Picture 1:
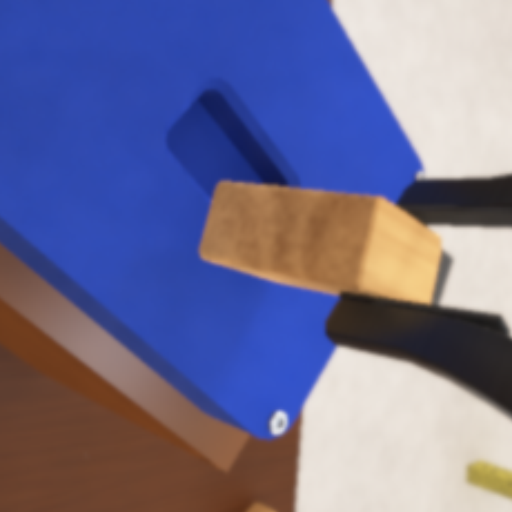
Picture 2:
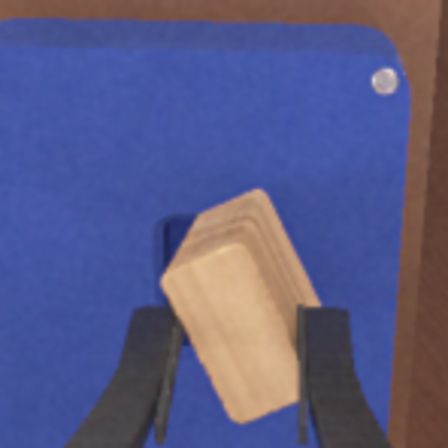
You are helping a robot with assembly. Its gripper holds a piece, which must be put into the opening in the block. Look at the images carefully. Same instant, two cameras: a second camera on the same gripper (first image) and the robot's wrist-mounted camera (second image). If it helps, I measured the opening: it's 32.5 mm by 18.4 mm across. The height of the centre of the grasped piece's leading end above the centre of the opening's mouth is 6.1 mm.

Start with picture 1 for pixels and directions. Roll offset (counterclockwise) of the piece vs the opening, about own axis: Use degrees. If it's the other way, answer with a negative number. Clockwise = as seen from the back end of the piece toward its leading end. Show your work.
Across its leading end, its midline runs from [243, 269] to [261, 202]
Matched to the opening, that would run from [235, 262] to [269, 210]
So it's rolled about 27° counterclockwise
Answer: 27
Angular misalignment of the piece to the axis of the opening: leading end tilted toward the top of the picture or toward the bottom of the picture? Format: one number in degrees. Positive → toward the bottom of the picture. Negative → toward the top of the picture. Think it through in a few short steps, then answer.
Leading end at [252, 235]
30 mm back along its center line: [377, 255]
If it were straight, that would be at [358, 242]
The difference has a component of 14.8 px toward the bottom of the picture
At about 5.53 px/mm, that's 14.8 / 5.53 = 2.7 mm
Its back end leans asin(2.7 / 30) = 5° that way, so its leading end points toward the top of the picture
Answer: -5
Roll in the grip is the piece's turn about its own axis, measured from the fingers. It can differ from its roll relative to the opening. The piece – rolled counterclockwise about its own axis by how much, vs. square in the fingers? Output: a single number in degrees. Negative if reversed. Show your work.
Across its leading end, its midline runs from [243, 269] to [261, 202]
Square in the fingers, that would run from [235, 262] to [269, 210]
So it's rolled about 26° counterclockwise
Answer: 26
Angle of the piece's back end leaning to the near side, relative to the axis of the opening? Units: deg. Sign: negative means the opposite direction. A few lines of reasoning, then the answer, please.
If it were straight, the piece would be seen about 39° from end-on
It's seen about 50° from end-on
Its back end leans 50 - 39 = 11° to the far side, so its leading end points to the near side
Answer: -11
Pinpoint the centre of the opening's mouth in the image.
[238, 166]
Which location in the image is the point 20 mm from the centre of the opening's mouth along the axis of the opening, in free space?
[300, 161]
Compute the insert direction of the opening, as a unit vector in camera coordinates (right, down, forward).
[-0.69, -0.03, 0.72]
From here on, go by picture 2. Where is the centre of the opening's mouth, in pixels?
[206, 288]
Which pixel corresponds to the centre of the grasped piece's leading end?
[259, 265]
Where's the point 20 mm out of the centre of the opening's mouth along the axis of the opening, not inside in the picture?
[198, 344]
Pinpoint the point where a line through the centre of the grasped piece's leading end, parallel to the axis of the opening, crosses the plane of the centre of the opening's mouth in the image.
[260, 250]
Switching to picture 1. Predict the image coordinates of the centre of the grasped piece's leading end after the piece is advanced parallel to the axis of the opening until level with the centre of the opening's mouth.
[235, 234]
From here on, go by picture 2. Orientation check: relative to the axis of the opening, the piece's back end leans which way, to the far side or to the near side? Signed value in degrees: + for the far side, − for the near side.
-11
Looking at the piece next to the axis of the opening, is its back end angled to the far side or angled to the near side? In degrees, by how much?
near side, 11 degrees
